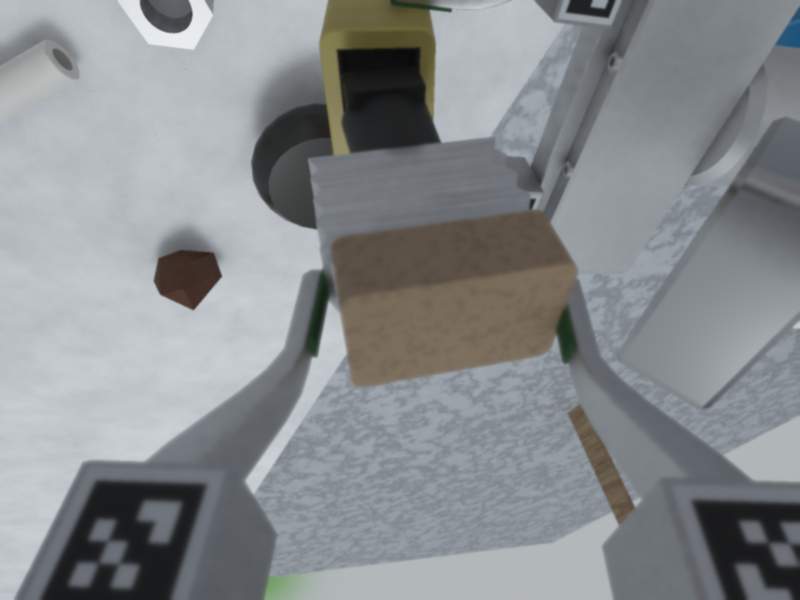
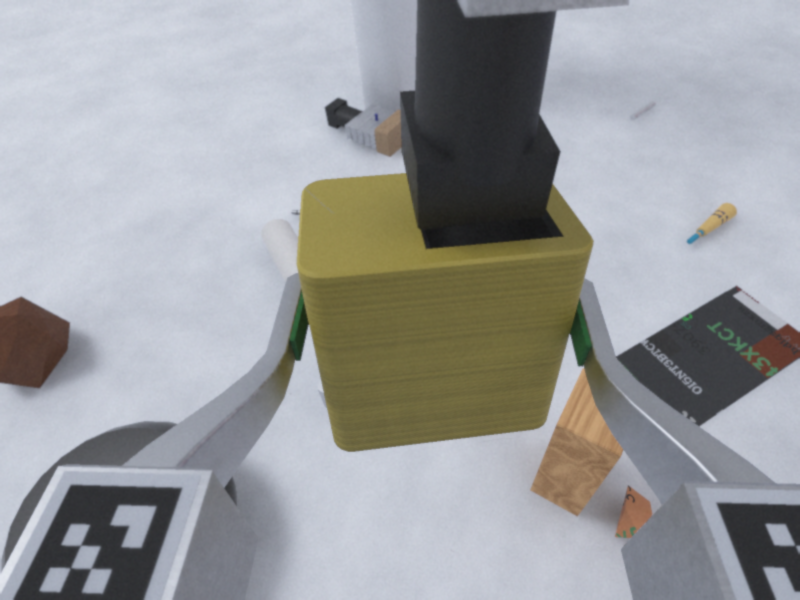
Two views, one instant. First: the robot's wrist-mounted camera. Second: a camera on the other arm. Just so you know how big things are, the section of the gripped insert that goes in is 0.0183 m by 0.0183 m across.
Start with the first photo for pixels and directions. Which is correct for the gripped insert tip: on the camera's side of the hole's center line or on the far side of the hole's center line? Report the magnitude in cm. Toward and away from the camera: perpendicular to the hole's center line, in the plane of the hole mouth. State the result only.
0.2 cm to the far side
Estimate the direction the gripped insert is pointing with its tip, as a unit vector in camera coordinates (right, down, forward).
[-0.20, -0.74, 0.65]
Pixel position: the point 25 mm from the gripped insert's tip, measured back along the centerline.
[398, 157]
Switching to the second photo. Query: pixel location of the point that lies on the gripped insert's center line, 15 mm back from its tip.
[476, 92]
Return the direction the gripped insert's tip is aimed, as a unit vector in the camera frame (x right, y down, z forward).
[0.02, 0.63, 0.77]
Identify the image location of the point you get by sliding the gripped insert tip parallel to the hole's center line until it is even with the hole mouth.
[466, 208]
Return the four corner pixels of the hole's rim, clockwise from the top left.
[413, 184], [519, 175], [556, 233], [430, 245]
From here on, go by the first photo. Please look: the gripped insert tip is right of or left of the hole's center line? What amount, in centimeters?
0.0 cm
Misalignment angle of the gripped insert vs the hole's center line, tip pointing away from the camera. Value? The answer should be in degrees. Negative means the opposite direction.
0
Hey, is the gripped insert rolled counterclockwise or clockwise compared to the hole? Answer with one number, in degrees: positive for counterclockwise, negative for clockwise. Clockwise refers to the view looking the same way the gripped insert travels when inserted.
0
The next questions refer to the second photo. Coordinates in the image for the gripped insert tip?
[468, 186]
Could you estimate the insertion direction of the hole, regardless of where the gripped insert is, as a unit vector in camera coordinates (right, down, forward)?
[0.02, 0.75, 0.66]
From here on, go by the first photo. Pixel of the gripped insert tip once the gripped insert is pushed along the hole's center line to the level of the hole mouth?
[380, 97]
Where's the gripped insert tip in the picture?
[380, 104]
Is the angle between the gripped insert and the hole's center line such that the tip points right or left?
left
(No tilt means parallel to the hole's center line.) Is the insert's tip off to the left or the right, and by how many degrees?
The left, 9°
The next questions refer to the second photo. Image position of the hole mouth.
[479, 207]
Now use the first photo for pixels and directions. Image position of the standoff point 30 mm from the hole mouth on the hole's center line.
[380, 152]
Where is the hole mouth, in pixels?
[380, 89]
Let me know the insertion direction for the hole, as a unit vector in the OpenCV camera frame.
[-0.04, -0.74, 0.67]
